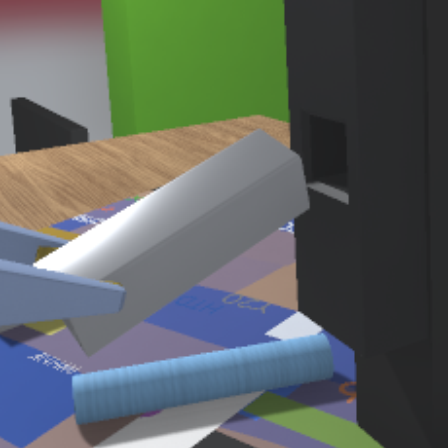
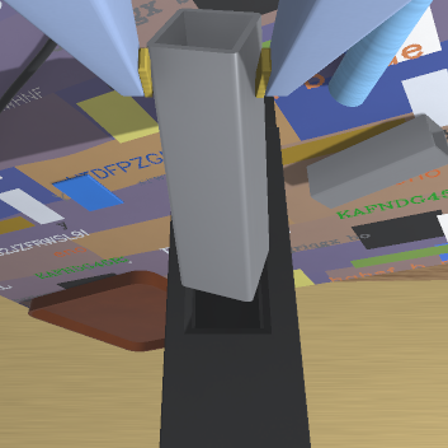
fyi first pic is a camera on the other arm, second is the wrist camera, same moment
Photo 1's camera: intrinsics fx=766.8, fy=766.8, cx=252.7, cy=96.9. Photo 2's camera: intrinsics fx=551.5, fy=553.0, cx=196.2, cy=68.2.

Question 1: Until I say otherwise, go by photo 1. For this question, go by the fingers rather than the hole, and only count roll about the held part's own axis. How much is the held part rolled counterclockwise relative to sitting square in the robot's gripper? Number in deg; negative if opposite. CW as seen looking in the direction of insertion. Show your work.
Across its tip, its midline runs from (278, 141) to (289, 193)
Square in the fingers, that would run from (271, 137) to (296, 197)
So it's rolled about 20° clockwise
So: -20

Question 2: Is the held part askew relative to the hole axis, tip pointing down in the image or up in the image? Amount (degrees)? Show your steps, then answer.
Tip at (283, 168)
50 mm back along its center line: (135, 262)
If it were straight, that would be at (115, 199)
The difference has a component of 66.5 px down in the image
At about 3.88 px/mm, that's 66.5 / 3.88 = 17.1 mm
Its tail end leans asin(17.1 / 50) = 20° that way, so its tip points up in the image
So: Up, 20°

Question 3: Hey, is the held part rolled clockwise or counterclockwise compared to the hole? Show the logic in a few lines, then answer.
Across its tip, its midline runs from (278, 141) to (289, 193)
Matched to the hole, that would run from (272, 137) to (295, 197)
So it's rolled about 18° clockwise
So: Clockwise
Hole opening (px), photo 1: (323, 154)
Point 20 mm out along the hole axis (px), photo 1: (263, 165)
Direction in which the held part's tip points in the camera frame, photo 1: [0.79, -0.46, 0.40]
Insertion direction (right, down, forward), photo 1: [0.89, -0.12, 0.45]
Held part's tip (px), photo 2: (226, 264)
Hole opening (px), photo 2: (226, 289)
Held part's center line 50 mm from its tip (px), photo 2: (213, 114)
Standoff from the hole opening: 13.5 mm
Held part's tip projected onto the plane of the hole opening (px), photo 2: (226, 282)
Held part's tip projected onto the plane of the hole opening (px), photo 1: (323, 160)
